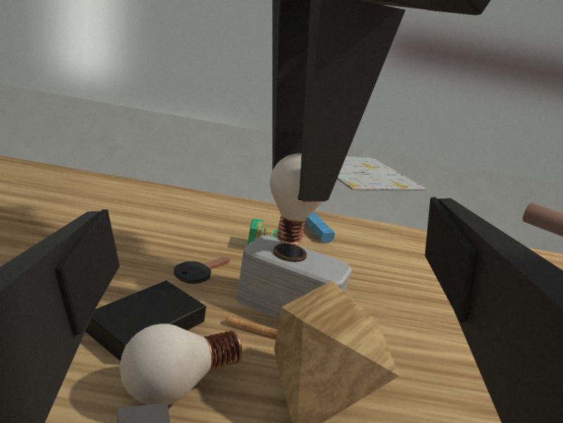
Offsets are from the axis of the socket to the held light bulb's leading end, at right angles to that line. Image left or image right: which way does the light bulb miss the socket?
Image left
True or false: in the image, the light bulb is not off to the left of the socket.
False
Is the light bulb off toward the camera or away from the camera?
away from the camera
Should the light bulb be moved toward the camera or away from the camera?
toward the camera
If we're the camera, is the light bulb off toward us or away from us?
away from us
